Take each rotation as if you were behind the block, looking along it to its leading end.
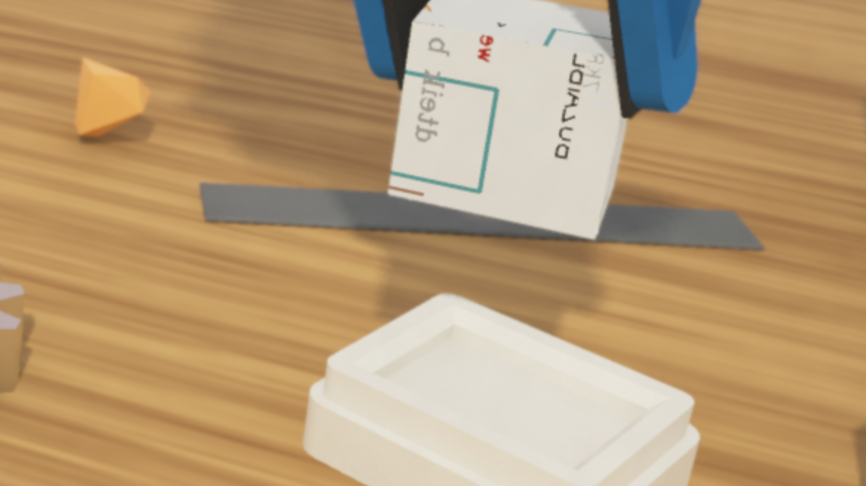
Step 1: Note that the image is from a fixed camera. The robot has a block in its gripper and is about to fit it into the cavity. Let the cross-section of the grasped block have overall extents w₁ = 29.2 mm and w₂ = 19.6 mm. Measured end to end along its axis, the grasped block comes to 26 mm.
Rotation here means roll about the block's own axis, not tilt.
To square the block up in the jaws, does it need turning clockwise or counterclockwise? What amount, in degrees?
clockwise, 22 degrees
